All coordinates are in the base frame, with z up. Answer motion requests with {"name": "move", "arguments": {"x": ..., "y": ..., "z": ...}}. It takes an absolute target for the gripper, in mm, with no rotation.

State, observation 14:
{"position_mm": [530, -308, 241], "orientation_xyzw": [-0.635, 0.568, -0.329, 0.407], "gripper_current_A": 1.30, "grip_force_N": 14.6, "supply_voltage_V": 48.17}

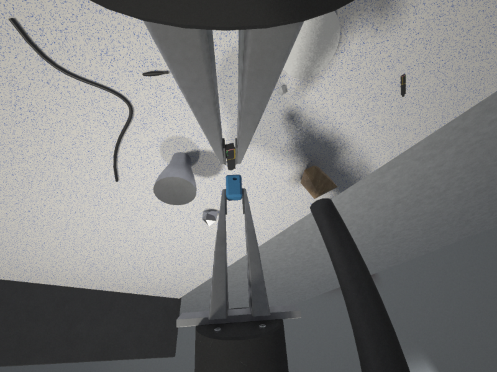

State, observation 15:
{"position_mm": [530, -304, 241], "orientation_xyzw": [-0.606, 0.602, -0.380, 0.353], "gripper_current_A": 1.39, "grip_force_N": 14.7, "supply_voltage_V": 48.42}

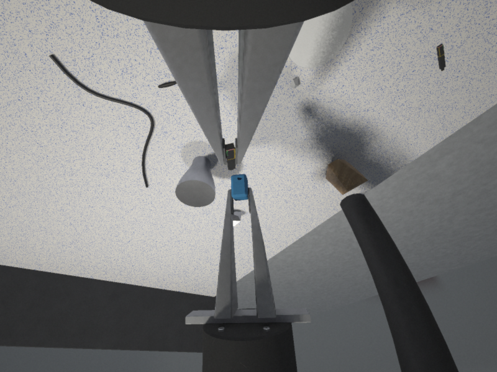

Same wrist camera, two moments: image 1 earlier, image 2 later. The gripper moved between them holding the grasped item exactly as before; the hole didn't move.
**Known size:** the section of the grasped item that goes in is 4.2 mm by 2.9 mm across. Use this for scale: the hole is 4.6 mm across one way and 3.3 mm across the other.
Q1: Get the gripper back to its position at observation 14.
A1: {"name": "move", "arguments": {"x": 530, "y": -308, "z": 241}}
